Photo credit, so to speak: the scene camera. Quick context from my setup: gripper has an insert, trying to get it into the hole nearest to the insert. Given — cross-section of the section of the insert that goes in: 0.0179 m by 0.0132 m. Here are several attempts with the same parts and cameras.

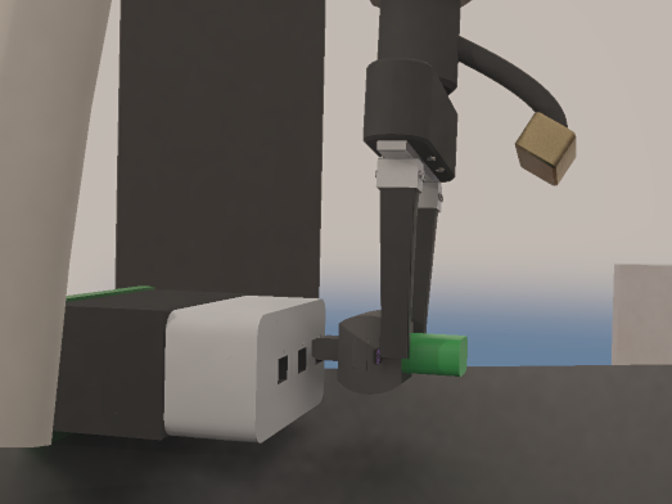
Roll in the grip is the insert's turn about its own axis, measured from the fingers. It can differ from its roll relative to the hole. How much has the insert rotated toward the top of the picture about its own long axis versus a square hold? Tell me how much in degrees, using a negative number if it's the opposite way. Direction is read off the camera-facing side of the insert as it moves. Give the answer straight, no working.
-7.2

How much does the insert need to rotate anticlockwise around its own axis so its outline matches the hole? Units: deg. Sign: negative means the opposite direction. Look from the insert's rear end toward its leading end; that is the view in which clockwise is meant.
+0.4

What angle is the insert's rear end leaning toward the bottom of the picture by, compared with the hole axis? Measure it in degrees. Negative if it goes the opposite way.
+0.2

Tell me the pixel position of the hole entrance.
(319, 352)

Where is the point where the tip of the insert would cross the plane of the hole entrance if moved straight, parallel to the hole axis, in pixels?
(314, 346)

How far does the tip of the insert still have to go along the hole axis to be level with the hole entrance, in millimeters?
0.3 mm

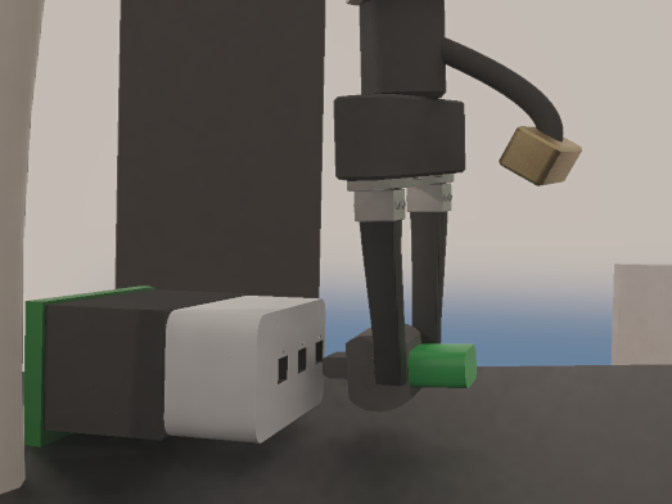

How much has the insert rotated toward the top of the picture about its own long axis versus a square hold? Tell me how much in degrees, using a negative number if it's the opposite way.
-0.5

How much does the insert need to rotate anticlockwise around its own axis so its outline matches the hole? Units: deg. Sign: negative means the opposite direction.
-4.7

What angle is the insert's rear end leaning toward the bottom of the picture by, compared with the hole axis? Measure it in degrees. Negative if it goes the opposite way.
-3.0

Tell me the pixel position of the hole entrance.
(319, 352)

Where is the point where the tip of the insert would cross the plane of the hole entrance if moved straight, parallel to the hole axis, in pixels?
(318, 364)

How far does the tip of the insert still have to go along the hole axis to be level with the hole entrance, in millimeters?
4.3 mm

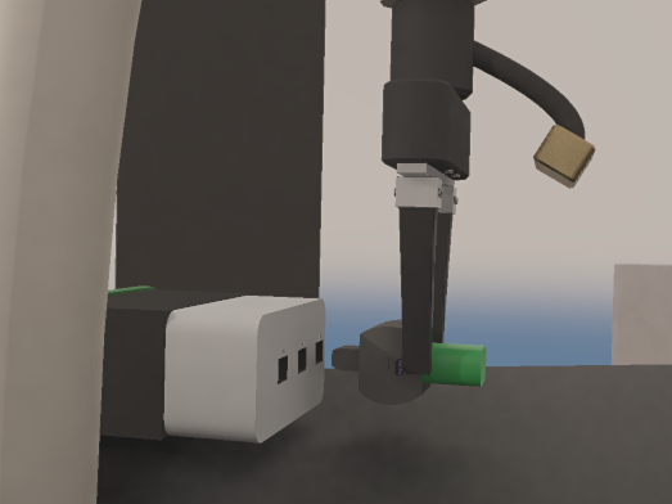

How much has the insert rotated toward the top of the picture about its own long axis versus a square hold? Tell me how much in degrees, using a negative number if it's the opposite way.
-1.5

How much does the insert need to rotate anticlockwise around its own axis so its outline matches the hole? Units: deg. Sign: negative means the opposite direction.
0.0

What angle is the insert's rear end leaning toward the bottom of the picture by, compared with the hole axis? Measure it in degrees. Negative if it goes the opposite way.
0.0

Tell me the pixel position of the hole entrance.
(319, 352)

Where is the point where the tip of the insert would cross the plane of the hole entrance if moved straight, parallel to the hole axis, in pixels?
(316, 355)

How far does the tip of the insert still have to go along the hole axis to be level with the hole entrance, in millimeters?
10.7 mm

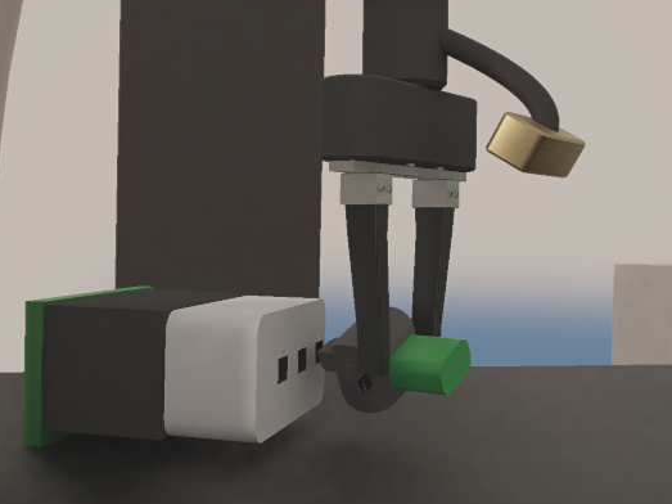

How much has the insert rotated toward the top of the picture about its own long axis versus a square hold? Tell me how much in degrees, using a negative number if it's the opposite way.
-25.1

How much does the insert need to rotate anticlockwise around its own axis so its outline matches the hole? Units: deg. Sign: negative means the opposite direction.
-25.1

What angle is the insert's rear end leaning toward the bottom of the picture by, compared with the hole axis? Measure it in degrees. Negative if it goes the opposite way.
+2.1

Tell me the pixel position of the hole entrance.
(319, 352)

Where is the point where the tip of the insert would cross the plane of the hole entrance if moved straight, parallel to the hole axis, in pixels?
(318, 352)

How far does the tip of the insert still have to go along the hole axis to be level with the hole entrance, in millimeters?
4.0 mm

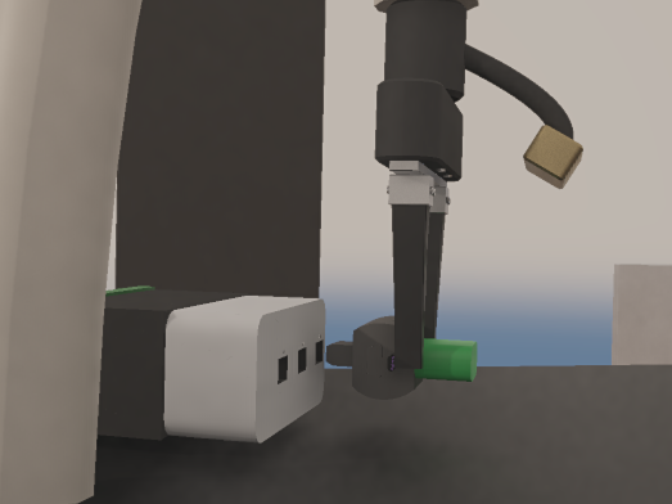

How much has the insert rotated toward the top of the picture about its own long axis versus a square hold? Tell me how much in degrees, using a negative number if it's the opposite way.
-3.5

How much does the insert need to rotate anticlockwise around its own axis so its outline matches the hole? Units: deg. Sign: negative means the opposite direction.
-0.8

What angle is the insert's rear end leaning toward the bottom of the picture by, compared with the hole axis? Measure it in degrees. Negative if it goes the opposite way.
0.0

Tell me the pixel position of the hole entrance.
(319, 352)

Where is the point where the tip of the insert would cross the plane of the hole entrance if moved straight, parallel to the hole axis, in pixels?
(321, 352)

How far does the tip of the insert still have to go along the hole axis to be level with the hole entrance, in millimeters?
4.4 mm

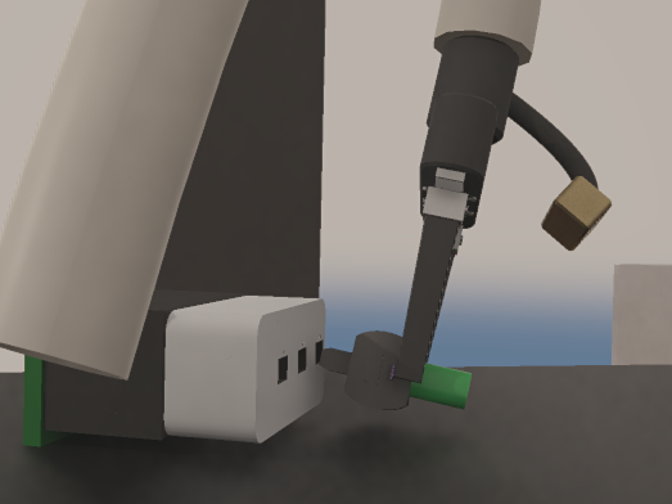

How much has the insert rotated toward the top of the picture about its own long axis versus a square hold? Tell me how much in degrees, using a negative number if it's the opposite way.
-3.5

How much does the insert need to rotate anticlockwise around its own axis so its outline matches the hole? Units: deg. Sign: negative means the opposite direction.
+11.3

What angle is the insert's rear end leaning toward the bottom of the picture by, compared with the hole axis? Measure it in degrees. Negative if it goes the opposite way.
+9.7

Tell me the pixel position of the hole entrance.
(319, 352)

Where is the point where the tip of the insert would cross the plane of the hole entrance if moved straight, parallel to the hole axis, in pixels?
(316, 357)

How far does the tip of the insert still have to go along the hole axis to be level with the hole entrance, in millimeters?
3.1 mm

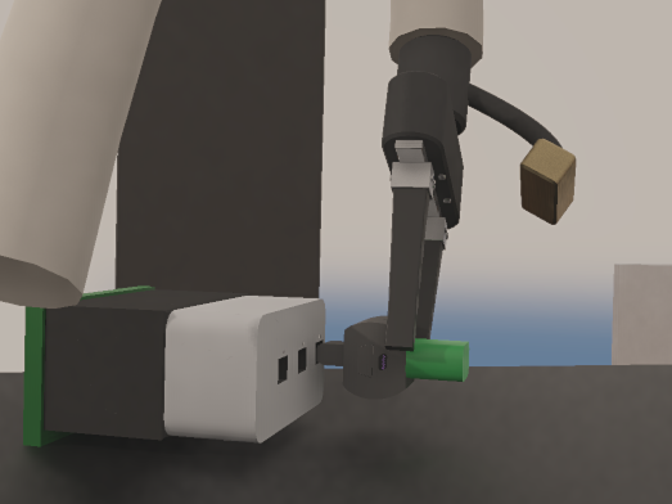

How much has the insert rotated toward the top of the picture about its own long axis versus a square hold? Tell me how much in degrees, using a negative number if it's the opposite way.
-23.8

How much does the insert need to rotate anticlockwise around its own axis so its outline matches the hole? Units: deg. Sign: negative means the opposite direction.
0.0

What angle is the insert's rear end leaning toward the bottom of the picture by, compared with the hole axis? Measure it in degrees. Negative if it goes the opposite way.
+0.2

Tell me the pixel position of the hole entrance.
(319, 352)

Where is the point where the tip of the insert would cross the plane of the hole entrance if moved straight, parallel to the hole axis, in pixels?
(319, 352)

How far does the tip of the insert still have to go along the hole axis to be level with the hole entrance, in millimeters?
0.2 mm

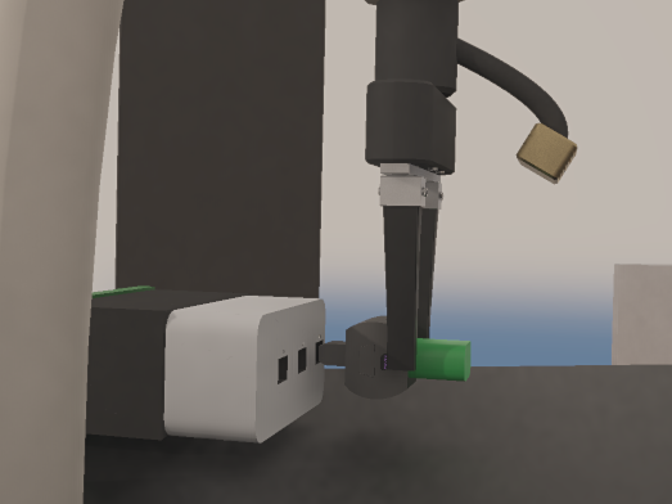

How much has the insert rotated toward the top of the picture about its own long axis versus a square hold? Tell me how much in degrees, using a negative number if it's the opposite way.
0.0

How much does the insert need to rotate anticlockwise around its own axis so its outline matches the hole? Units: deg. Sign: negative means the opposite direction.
0.0

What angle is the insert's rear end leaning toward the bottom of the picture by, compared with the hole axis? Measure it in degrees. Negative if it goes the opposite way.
0.0

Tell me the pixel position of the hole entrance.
(319, 352)

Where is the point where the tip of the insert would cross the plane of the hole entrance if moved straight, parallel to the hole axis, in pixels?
(319, 352)

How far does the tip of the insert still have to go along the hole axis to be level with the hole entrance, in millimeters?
1.3 mm
